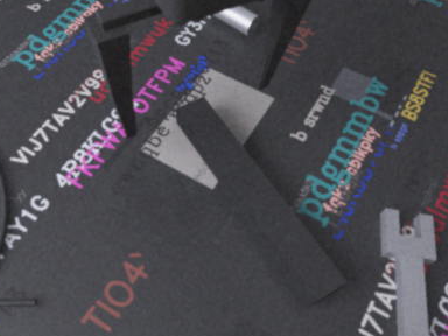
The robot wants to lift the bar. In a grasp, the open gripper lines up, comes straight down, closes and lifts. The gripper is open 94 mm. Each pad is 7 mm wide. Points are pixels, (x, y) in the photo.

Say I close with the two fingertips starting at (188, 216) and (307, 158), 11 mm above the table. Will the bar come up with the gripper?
Yes
